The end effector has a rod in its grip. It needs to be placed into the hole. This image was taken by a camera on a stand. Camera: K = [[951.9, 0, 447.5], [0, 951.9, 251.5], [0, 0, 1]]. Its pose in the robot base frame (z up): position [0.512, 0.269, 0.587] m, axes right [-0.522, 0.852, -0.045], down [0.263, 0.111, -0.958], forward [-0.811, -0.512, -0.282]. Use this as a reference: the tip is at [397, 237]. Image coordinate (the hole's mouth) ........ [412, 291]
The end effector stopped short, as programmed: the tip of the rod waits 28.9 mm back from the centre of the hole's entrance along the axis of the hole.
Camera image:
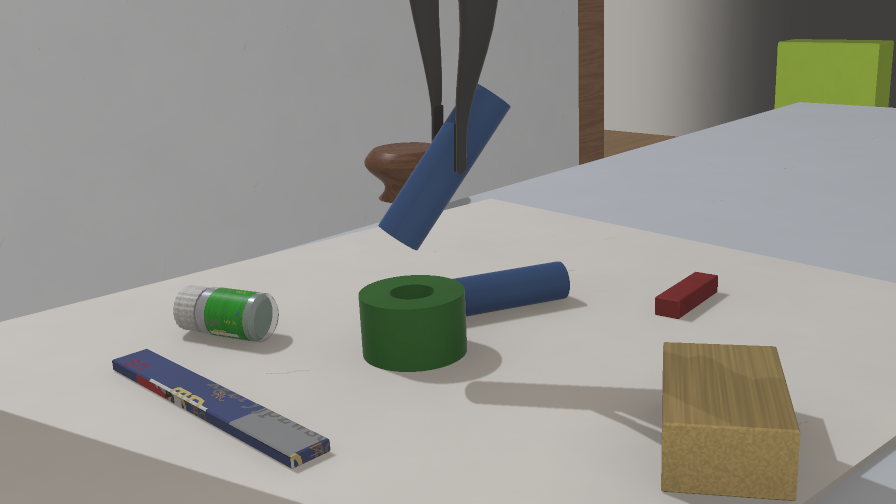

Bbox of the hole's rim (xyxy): [389, 284, 434, 299]
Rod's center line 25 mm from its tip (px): [431, 185]
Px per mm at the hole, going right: 2.3
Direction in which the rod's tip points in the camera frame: [-0.55, 0.83, 0.07]
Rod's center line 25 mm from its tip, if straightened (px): [394, 176]
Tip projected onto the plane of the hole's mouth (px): [402, 305]
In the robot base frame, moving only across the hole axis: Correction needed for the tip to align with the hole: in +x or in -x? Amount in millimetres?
16.4 mm -x
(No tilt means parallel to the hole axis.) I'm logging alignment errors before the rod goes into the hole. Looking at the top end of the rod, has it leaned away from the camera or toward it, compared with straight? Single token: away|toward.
away
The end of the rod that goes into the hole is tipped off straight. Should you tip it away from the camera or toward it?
away
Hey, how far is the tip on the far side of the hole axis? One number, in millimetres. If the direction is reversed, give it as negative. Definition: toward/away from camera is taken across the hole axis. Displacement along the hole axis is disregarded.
-16.9
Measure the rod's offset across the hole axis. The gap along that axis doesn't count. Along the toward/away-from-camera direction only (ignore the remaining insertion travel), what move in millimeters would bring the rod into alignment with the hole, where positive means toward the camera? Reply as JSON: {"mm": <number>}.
{"mm": -16.9}
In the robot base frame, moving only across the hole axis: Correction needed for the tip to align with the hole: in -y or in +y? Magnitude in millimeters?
5.9 mm -y
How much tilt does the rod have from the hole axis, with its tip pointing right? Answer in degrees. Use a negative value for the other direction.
-36.2
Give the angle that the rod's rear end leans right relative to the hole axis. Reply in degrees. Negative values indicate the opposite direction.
+36.2
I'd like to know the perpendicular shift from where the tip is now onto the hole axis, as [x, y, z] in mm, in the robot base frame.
[-16.4, -5.9, 0.0]
